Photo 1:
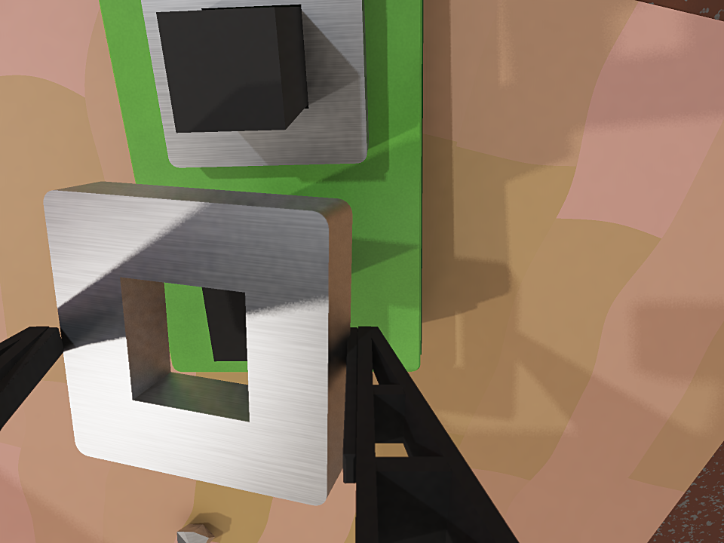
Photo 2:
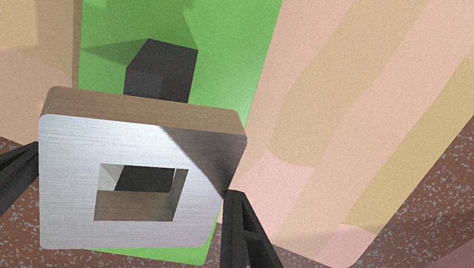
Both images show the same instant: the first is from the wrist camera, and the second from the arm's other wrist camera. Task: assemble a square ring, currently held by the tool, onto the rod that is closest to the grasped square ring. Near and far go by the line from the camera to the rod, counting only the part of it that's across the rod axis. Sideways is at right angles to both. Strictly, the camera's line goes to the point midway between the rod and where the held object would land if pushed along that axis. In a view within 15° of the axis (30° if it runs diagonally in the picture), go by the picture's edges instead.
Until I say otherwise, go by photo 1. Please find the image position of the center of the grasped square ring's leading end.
(220, 324)
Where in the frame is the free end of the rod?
(254, 320)
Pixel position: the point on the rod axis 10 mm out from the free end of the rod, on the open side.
(245, 340)
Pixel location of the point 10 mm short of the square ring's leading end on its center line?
(195, 342)
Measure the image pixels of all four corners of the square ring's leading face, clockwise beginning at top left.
(91, 180), (353, 199), (348, 467), (118, 421)
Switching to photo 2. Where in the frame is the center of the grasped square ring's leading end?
(139, 166)
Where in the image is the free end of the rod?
(154, 105)
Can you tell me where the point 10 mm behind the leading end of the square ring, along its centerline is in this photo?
(139, 186)
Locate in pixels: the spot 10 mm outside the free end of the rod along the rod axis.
(150, 116)
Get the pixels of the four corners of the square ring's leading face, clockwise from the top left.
(47, 83), (240, 110), (198, 219), (47, 217)
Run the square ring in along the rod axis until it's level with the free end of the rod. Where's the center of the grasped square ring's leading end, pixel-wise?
(151, 132)
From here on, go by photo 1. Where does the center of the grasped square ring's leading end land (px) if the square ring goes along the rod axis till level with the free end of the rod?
(247, 276)
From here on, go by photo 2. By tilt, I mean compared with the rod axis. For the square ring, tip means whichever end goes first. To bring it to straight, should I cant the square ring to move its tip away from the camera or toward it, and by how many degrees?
Tip away from the camera, 6.1°
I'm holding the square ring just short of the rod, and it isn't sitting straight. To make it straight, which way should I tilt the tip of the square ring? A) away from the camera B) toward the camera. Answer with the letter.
A
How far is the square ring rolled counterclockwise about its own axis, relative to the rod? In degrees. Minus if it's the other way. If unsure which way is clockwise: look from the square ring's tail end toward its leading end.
-2.2
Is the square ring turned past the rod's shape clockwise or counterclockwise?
clockwise
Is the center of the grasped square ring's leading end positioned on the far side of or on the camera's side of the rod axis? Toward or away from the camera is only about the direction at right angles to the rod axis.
far side
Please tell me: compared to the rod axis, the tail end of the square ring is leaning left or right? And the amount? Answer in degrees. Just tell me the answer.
right, 14.2 degrees
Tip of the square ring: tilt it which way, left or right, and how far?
14.2° to the right
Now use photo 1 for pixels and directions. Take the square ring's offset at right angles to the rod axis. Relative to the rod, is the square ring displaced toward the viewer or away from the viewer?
Toward the viewer
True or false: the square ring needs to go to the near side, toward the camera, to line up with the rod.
False
